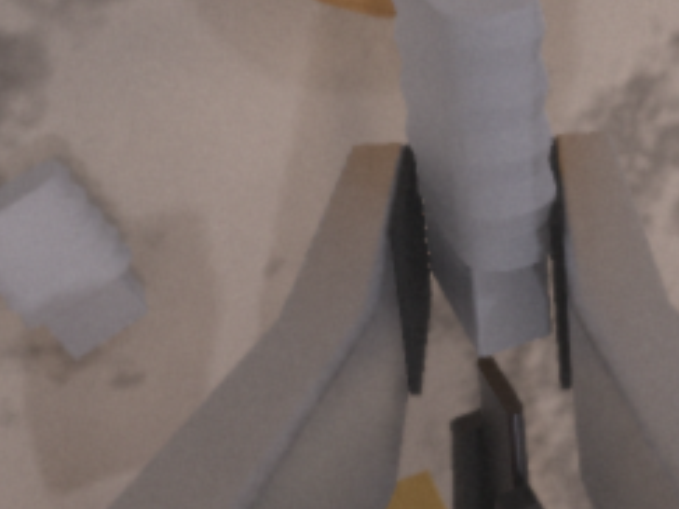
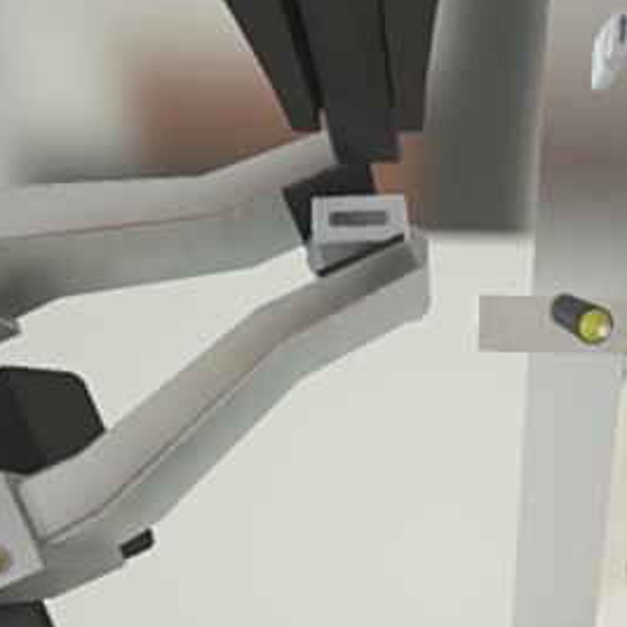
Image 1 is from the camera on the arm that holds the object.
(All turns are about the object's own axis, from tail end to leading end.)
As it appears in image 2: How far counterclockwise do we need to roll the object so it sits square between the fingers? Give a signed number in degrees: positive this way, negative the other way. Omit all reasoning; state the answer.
22
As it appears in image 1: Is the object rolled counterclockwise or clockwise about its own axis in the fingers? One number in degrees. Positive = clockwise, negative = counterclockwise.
-22
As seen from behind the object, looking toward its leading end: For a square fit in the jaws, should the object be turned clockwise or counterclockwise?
Clockwise
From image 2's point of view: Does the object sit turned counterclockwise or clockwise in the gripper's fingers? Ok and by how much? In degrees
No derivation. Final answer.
Clockwise, 22 degrees
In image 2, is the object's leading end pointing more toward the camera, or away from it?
Toward
